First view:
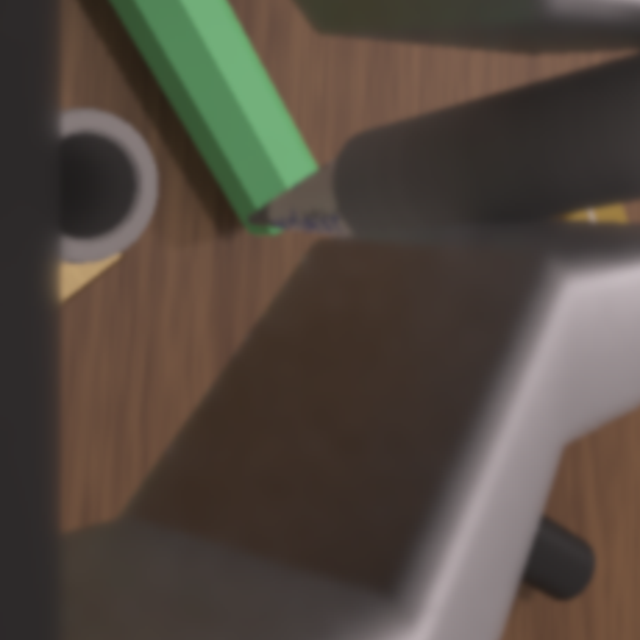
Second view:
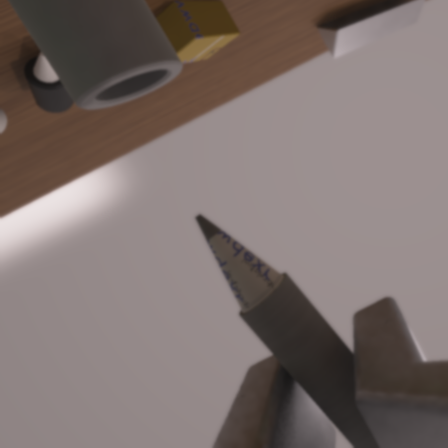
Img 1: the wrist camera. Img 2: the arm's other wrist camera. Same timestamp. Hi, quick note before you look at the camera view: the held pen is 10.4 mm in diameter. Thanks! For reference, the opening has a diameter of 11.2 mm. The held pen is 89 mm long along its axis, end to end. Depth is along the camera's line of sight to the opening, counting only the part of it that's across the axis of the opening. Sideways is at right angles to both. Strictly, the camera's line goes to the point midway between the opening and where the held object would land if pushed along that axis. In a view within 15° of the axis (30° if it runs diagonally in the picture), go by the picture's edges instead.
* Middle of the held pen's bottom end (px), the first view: [252, 219]
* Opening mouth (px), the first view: [87, 185]
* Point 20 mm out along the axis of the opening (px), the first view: [206, 182]
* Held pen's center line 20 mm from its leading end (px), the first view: [396, 185]
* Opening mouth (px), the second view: [134, 86]
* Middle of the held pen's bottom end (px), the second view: [197, 215]
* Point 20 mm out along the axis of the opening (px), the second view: [200, 193]
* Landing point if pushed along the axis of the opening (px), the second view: [123, 97]
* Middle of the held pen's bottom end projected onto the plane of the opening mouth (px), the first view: [113, 219]
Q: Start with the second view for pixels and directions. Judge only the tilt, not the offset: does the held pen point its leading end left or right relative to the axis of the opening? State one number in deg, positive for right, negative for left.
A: -7
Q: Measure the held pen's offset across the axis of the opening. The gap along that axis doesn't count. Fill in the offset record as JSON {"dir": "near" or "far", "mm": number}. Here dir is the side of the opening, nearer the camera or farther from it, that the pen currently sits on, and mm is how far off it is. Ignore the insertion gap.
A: {"dir": "far", "mm": 4}
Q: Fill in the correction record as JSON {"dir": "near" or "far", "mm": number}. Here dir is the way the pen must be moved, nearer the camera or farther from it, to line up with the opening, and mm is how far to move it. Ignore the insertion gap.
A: {"dir": "near", "mm": 4}
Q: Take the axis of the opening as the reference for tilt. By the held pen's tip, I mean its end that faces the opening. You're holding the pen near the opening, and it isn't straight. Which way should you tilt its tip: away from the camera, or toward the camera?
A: toward
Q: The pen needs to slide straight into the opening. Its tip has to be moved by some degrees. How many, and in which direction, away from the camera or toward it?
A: 4 degrees, toward the camera.
